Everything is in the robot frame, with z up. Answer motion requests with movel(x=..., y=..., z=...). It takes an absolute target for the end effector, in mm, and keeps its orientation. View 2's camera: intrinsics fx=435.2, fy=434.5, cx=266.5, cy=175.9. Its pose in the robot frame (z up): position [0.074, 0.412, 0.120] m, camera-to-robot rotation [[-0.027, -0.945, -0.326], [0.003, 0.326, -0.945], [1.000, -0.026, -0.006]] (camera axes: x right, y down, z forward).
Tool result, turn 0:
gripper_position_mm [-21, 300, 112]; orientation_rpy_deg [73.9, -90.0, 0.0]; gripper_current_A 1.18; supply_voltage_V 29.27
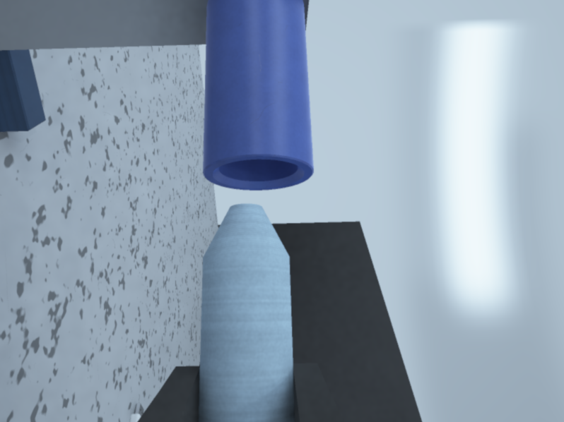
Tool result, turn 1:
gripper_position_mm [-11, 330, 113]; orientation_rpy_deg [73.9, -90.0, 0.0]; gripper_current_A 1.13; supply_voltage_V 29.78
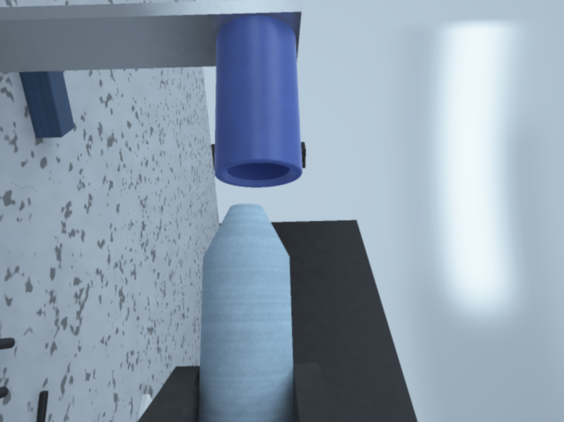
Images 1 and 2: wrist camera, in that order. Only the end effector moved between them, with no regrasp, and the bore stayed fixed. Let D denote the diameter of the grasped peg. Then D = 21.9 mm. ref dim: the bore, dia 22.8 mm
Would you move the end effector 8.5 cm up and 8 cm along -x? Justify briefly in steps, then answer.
Now at [-11, 330, 113]
Move by [-80, 0, 85]
x: -11 - 80 = -91
y: 330 + 0 = 330
z: 113 + 85 = 198
Answer: movel(x=-91, y=330, z=198)

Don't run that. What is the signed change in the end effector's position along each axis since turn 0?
[10, 30, 1]

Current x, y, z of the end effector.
[-11, 330, 113]

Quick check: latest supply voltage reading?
29.78 V
